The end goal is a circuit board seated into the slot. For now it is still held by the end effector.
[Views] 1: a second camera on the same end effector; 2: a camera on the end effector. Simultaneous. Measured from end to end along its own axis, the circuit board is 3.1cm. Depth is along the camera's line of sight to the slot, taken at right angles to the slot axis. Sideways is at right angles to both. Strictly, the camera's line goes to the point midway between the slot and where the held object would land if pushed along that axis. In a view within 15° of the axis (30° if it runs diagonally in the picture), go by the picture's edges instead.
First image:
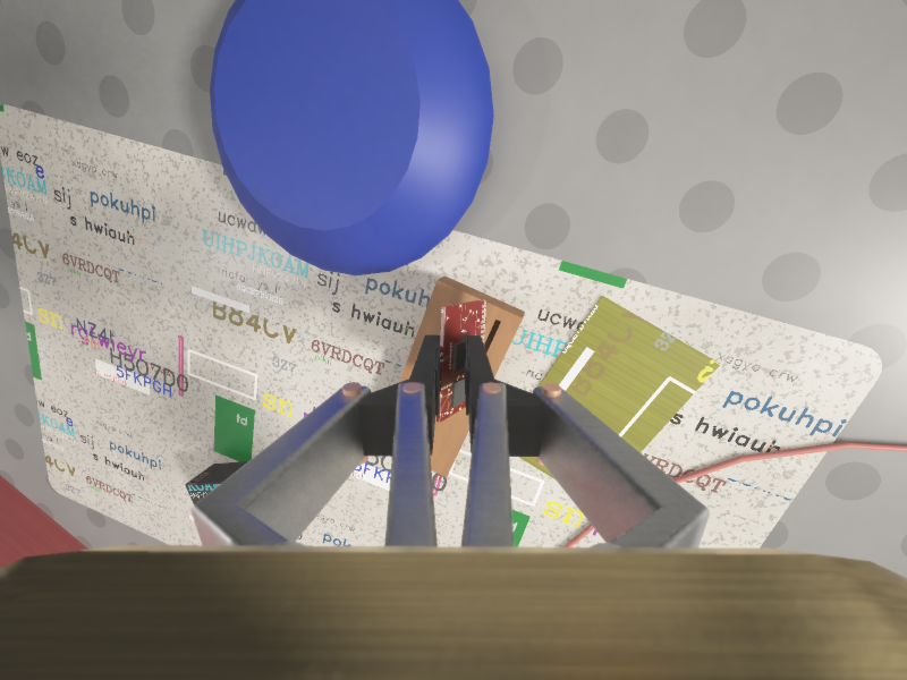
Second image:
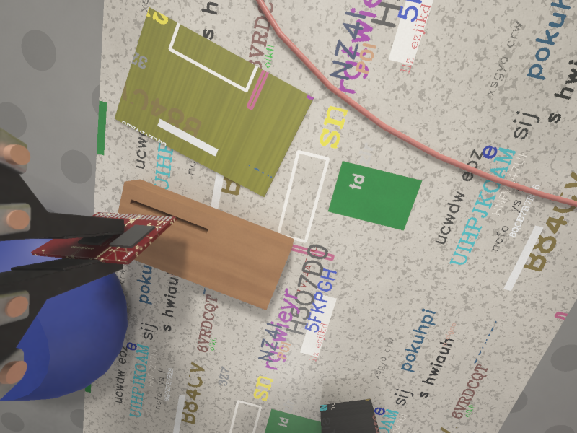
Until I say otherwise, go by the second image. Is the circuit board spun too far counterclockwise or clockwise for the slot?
Counterclockwise

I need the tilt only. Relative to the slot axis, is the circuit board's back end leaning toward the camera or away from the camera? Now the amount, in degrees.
11.7° away

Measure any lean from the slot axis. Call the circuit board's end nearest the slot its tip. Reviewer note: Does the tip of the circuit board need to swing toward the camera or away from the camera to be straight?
The tip needs to swing 11.7° away from the camera.

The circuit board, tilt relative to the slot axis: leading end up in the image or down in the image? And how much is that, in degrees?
13.4° up

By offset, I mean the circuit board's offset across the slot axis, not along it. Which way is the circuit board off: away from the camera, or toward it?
away

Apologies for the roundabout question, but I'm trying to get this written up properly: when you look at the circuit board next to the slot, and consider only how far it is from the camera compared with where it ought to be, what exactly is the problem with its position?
It's too far from the camera
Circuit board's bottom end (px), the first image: [482, 349]
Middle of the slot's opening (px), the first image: [479, 362]
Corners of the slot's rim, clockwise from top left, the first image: [495, 319], [501, 321], [464, 401], [459, 399]
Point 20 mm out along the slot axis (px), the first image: [470, 379]
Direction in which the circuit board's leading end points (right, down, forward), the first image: [0.51, -0.15, 0.85]
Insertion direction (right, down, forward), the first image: [0.24, -0.29, 0.93]
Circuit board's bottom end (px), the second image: [136, 215]
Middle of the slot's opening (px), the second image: [169, 216]
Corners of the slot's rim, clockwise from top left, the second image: [130, 199], [208, 229], [206, 233], [129, 203]
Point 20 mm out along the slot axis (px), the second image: [143, 227]
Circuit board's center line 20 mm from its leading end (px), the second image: [102, 240]
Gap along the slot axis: 10.5 mm
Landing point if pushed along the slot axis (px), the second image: [150, 210]
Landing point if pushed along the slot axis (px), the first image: [486, 342]
